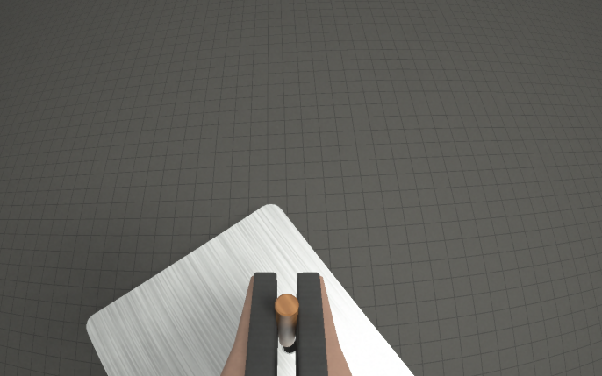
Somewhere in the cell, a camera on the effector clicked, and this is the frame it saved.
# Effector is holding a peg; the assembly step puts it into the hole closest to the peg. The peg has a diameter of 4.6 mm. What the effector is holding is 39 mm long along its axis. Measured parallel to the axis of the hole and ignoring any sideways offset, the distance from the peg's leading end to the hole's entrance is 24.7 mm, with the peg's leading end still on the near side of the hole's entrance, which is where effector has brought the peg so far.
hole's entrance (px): (289, 345)
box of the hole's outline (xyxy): [282, 338, 297, 352]
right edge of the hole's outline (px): (297, 345)
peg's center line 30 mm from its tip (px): (286, 315)
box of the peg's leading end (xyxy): [278, 331, 294, 347]
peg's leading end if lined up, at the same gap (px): (286, 339)
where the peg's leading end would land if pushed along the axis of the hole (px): (290, 345)
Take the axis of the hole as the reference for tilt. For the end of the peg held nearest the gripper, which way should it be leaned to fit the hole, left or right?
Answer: left
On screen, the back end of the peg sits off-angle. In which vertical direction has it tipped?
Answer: Up
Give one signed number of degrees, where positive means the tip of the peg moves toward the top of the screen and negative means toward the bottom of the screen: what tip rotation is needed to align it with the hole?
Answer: 5.0
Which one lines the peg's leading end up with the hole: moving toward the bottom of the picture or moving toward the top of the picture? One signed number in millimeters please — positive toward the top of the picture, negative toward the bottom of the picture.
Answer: 0.0
